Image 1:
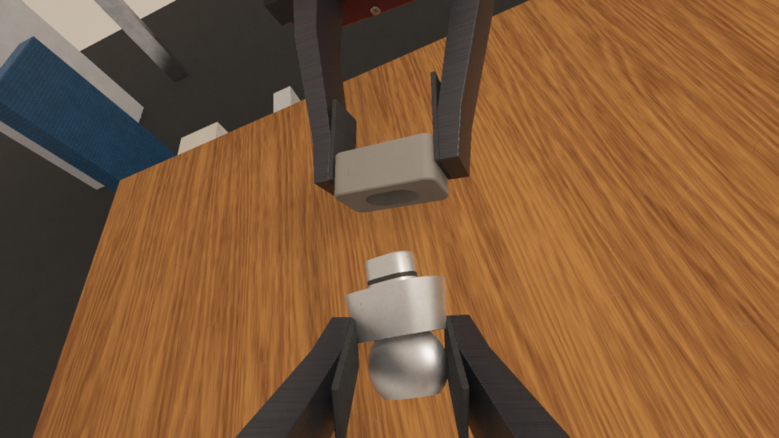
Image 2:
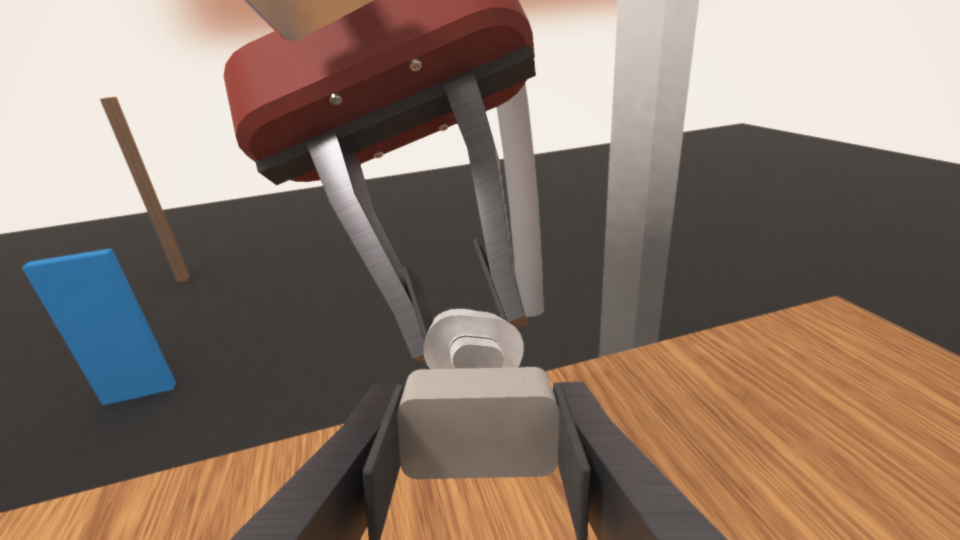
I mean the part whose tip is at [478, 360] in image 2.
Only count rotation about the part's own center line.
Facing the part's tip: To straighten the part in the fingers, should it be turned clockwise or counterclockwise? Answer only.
Counterclockwise
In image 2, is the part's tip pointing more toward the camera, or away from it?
Toward
